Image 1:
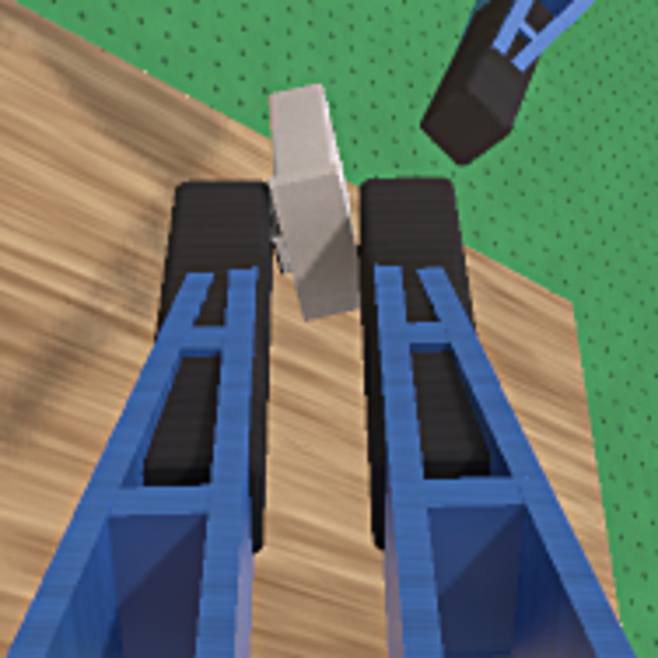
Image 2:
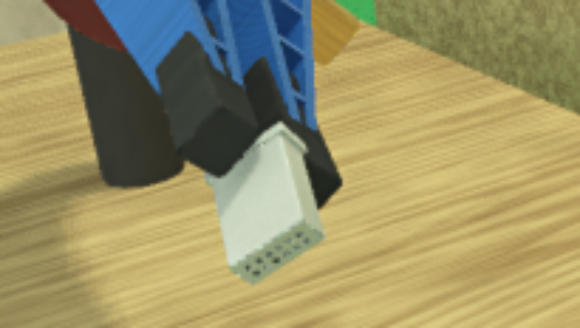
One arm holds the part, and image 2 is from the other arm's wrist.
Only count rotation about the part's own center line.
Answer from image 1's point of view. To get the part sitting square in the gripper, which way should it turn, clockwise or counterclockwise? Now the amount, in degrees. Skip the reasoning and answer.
clockwise, 11°
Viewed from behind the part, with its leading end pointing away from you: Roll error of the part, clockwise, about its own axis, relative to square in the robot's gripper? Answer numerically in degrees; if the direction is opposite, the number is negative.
-11
